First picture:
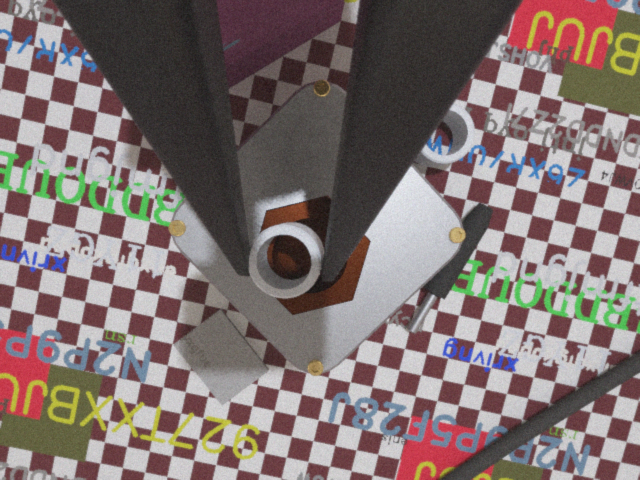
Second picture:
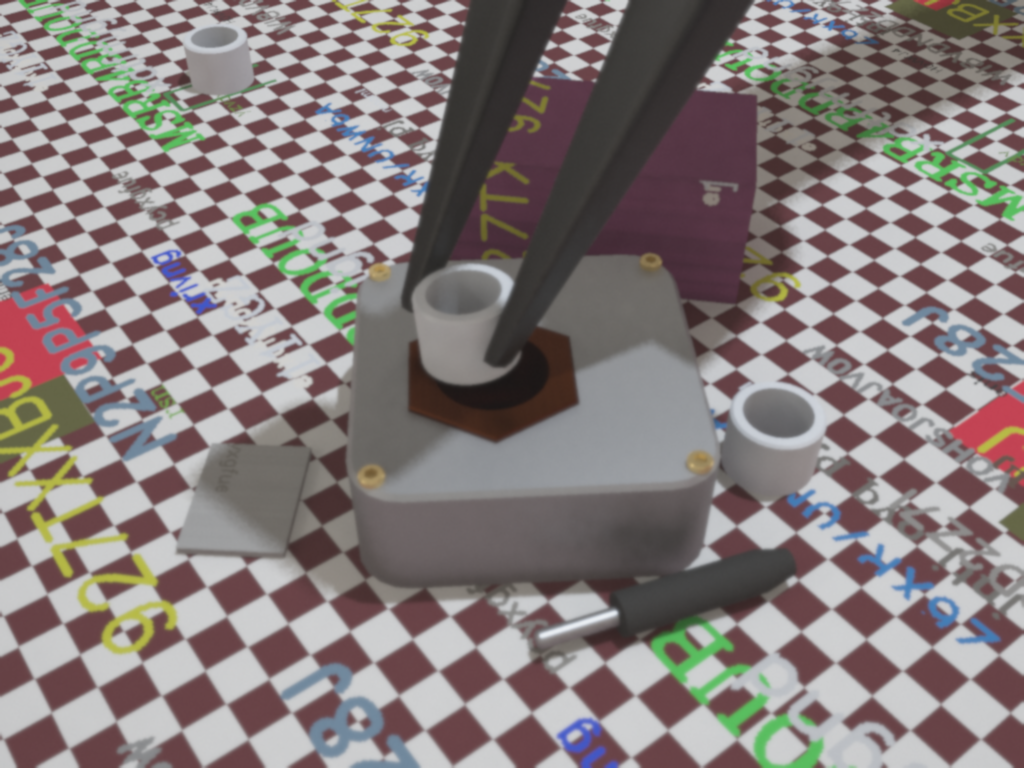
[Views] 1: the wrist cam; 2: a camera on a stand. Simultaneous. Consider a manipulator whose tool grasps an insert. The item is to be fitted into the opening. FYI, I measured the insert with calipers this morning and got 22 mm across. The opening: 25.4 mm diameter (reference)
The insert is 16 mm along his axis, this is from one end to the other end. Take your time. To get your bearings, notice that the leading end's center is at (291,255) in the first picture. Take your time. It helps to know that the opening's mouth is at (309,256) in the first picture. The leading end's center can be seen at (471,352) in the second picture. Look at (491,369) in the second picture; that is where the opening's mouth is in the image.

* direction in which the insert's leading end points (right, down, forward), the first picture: [0.07, -0.08, 0.99]
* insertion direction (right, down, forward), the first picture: [-0.03, -0.08, 1.00]
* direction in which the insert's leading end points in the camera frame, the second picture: [0.07, 0.76, 0.65]
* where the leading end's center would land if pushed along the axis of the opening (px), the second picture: (471,356)
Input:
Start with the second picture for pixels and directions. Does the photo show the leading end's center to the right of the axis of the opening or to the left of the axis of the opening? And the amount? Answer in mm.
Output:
left, 4.3 mm
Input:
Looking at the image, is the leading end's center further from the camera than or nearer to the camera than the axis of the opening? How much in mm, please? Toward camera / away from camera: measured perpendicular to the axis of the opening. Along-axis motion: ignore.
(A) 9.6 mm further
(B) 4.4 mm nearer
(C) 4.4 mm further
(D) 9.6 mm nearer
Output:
C
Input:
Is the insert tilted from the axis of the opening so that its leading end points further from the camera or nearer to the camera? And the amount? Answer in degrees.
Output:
nearer, 3.5 deg
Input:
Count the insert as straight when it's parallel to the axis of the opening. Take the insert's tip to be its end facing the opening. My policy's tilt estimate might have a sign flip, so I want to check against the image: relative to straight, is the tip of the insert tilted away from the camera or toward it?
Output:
The tip is tilted toward the camera.
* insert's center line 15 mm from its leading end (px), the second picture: (464,297)
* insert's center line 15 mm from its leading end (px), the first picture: (284,261)
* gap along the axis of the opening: 1.2 mm
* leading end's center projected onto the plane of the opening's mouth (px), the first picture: (291,255)
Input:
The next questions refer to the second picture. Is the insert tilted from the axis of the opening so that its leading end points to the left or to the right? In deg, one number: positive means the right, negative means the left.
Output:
4.4
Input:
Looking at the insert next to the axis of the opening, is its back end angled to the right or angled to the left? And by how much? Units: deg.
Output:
left, 4.4 deg
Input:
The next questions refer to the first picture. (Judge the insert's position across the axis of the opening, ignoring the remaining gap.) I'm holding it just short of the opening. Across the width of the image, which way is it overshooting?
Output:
To the left.
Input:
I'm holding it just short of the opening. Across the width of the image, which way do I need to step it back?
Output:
To the right.
